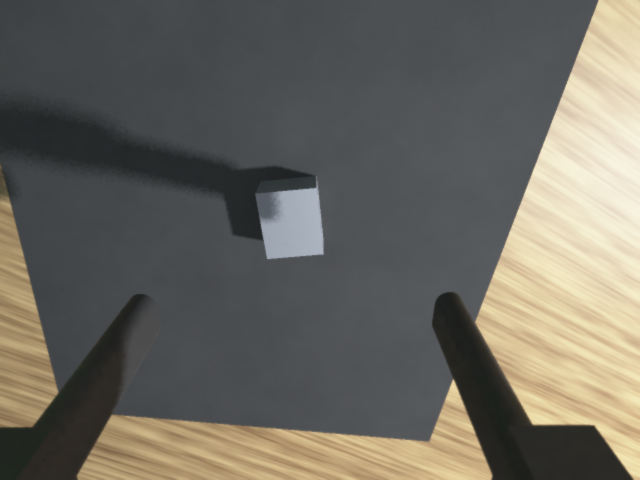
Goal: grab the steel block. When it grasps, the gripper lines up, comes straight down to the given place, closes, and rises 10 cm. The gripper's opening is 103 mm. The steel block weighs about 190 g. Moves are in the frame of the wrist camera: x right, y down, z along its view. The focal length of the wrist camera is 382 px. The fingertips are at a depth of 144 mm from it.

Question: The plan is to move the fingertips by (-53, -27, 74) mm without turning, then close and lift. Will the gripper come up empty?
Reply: Yes.

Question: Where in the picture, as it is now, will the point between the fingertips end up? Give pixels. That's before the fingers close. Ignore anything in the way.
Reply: (210, 239)
